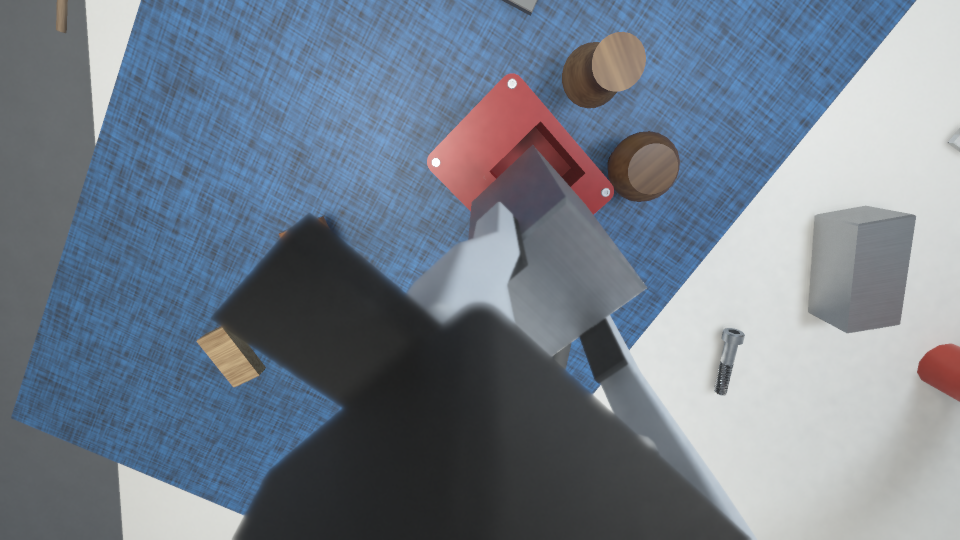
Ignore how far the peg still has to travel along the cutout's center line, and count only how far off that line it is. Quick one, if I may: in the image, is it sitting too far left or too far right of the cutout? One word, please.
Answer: left

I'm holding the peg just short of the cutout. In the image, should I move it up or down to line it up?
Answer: up

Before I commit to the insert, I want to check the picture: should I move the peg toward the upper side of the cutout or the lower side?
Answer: Move it toward the upper side in the picture.

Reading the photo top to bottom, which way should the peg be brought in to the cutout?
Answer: Toward the top

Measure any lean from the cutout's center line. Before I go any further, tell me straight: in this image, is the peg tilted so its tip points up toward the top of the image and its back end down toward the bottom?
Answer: Yes

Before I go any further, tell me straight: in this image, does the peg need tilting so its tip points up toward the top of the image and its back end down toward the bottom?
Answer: No

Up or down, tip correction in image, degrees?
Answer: Down 8°
